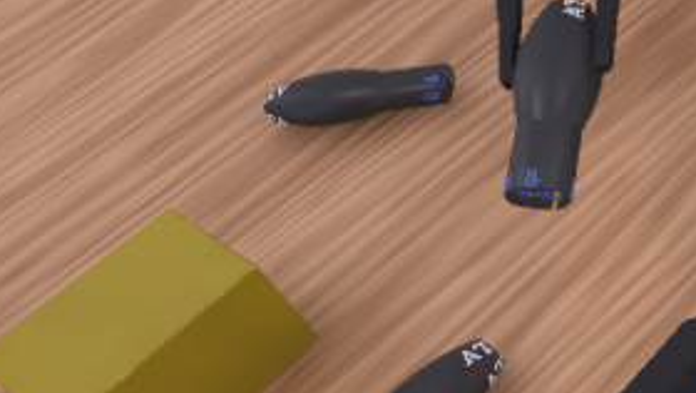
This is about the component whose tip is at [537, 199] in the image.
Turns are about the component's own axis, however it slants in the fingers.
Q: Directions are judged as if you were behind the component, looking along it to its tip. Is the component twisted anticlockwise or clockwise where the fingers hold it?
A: Anticlockwise
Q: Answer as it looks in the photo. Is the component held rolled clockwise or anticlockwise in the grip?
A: Clockwise
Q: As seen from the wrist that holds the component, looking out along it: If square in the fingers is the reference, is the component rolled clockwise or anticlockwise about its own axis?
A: Anticlockwise
